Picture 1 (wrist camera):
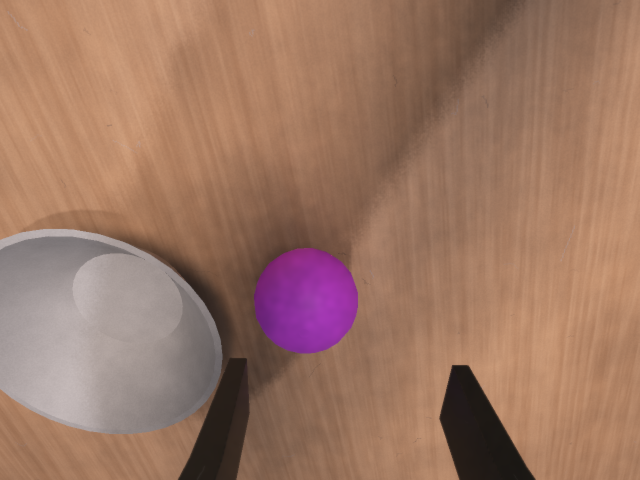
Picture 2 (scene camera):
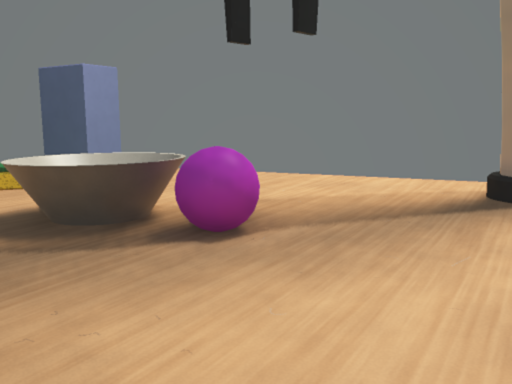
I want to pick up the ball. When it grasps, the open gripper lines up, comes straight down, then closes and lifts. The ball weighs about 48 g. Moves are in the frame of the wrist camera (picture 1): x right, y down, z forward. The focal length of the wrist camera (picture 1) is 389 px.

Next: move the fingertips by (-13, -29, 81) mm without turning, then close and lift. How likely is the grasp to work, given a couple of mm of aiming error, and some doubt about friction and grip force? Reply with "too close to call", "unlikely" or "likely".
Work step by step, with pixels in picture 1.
Open fingertips: (252, 258) and (361, 262)
Their height above the table: 35 mm
Way in: clear.
The fingers overlap it by 10 mm from their tips.
They meet a corner or a slope.
That's too steep for friction to hold.
Answer: unlikely

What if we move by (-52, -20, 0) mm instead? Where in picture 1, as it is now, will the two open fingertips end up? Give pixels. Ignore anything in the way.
(44, 308) and (243, 315)

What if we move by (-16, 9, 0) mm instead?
(184, 420) and (382, 426)

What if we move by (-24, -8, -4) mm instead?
(147, 359) and (352, 366)

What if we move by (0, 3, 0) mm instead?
(248, 397) and (445, 403)

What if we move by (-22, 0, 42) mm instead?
(210, 343) and (349, 347)

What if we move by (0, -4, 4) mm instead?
(250, 366) and (440, 372)

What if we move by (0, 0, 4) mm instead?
(251, 380) and (440, 386)

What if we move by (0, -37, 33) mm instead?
(266, 241) and (414, 246)
